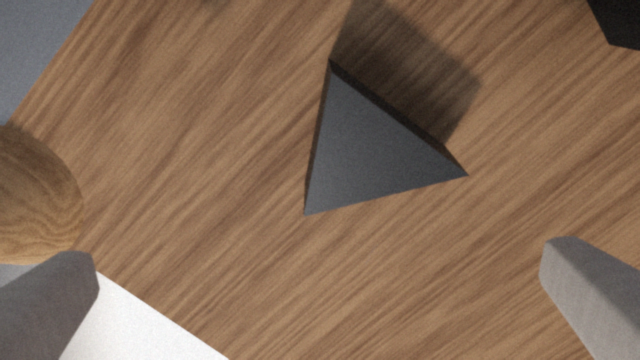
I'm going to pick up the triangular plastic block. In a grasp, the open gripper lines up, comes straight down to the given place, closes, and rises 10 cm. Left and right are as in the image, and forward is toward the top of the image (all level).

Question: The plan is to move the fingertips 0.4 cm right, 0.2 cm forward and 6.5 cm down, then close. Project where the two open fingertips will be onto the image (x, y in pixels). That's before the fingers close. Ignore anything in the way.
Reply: (181, 167) and (474, 159)

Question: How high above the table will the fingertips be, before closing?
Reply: 1.0 cm

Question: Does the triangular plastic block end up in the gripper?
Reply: Yes.
